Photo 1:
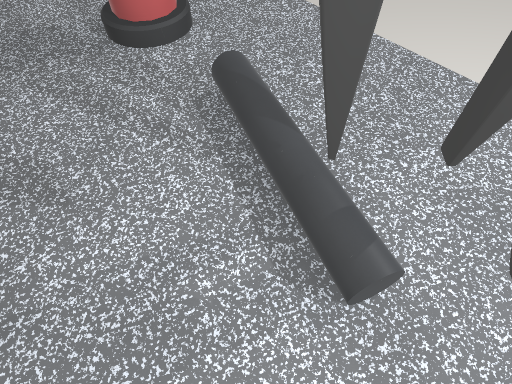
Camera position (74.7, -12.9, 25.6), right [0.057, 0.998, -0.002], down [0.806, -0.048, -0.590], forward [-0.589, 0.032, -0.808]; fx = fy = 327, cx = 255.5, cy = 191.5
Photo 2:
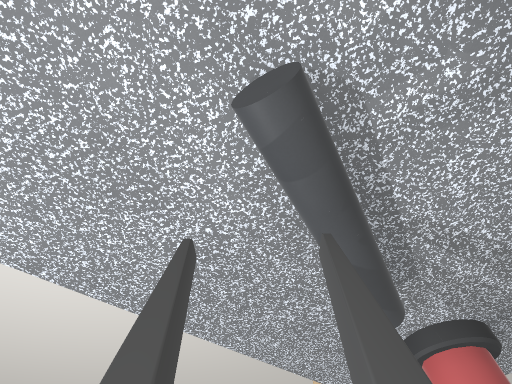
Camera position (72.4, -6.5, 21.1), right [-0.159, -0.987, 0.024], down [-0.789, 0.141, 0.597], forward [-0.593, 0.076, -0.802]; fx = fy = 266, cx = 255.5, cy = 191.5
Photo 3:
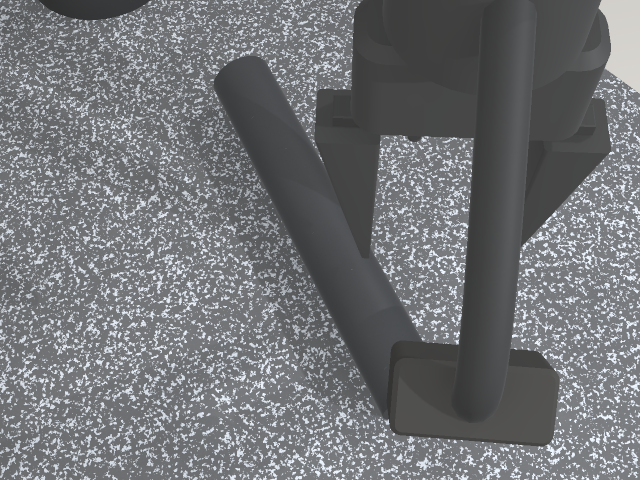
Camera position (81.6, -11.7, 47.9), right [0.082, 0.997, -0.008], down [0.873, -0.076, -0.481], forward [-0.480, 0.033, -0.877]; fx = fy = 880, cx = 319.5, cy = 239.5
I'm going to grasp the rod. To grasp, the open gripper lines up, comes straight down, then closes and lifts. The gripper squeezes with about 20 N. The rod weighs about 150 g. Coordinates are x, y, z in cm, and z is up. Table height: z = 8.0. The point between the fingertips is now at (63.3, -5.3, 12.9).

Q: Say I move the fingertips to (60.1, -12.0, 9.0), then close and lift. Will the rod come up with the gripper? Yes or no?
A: No

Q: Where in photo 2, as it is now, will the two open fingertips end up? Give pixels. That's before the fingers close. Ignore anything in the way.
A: (322, 219) and (413, 216)

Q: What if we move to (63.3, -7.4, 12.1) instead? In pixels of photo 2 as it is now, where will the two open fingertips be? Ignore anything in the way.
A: (239, 229) and (361, 224)

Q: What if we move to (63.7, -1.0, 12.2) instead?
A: (106, 241) and (225, 237)
